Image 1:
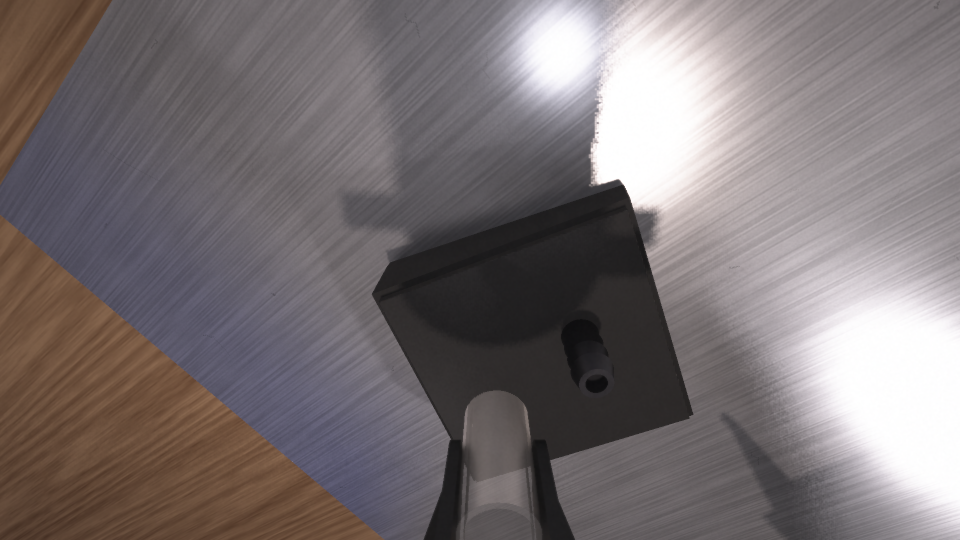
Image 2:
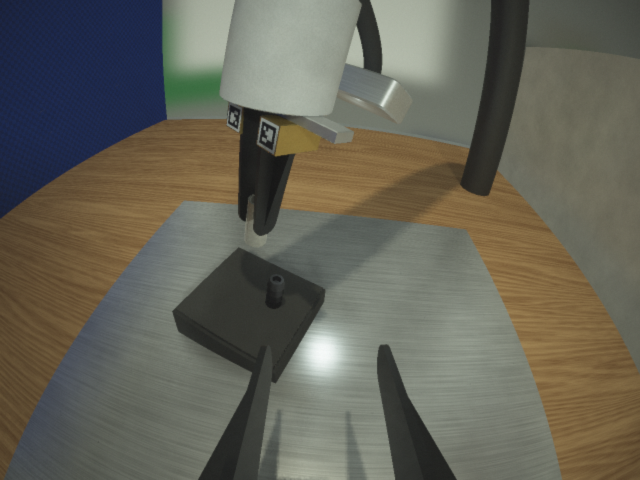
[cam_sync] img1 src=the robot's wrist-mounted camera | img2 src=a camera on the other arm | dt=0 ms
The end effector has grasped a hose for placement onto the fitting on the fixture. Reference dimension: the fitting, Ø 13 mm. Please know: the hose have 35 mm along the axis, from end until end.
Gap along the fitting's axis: 15 mm
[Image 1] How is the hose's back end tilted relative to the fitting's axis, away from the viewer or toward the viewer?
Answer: Toward
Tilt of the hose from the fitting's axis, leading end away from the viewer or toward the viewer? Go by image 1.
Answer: Away
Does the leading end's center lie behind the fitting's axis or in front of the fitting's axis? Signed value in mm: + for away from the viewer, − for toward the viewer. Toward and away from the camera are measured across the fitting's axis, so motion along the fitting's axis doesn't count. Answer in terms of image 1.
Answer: -6
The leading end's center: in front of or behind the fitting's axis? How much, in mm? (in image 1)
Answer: 6 mm in front
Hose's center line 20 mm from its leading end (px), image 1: (497, 475)
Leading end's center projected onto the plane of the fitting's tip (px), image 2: (253, 255)
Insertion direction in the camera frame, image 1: [0.00, -0.37, 0.93]
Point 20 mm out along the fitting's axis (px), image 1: (613, 433)
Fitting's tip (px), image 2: (276, 279)
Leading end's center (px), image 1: (496, 416)
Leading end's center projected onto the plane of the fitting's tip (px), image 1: (495, 381)
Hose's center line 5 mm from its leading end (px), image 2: (255, 235)
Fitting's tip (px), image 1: (596, 383)
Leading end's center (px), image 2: (255, 240)
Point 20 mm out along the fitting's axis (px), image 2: (279, 259)
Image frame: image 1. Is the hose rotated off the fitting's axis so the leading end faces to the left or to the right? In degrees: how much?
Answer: 1 degree left
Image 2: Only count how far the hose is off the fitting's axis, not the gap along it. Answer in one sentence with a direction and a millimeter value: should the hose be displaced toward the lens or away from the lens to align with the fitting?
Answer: It should be displaced 22 mm toward the lens.
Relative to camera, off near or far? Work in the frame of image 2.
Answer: Far
